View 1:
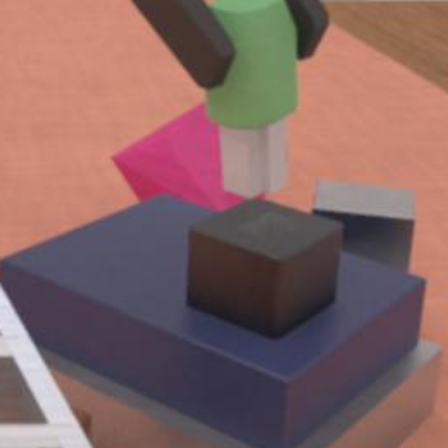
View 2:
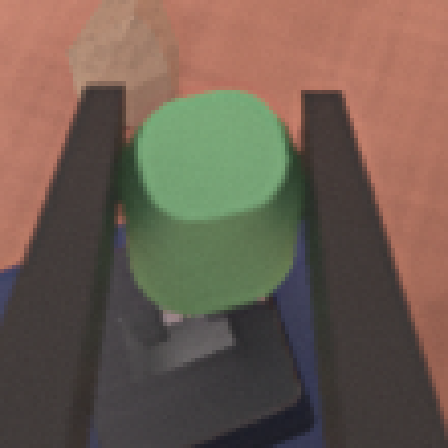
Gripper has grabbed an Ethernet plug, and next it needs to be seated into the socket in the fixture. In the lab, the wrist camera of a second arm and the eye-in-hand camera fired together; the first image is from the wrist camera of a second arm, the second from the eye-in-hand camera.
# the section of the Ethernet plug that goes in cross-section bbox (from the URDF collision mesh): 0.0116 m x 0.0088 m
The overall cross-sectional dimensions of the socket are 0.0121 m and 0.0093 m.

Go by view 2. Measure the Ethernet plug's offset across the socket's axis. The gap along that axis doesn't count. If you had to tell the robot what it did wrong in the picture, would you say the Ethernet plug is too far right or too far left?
I'd say it's too far right.

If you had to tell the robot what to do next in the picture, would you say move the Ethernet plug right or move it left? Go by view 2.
I'd say move it left.

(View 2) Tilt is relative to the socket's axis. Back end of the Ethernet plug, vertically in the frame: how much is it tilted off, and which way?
1.6°, up

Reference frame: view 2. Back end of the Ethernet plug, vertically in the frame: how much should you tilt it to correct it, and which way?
1.6°, down

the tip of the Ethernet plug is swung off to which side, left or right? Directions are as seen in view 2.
left

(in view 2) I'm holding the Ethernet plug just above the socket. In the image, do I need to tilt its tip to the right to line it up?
Yes

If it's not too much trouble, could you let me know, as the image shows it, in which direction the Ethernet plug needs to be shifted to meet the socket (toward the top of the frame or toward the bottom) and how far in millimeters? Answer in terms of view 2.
Toward the bottom of the frame, 2.6 mm

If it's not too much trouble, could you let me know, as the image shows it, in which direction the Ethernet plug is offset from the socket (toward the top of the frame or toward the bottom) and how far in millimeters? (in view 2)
Toward the top of the frame, 2.6 mm
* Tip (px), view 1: (256, 183)
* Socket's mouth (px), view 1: (267, 224)
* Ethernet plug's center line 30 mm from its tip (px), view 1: (248, 33)
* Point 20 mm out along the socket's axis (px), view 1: (274, 129)
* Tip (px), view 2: (209, 280)
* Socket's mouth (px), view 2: (176, 331)
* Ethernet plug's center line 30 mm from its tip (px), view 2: (211, 178)
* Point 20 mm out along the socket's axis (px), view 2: (141, 285)
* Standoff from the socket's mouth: 10.7 mm
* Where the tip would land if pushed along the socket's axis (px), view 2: (224, 305)
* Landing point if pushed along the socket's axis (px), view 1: (252, 234)

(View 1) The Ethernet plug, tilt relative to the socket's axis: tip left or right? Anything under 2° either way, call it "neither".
Right

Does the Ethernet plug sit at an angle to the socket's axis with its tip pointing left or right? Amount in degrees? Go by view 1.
Right, 6.4°

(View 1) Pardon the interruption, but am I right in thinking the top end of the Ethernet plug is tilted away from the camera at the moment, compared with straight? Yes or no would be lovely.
No

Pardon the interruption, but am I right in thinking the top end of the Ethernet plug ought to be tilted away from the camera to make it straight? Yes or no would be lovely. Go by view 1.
Yes
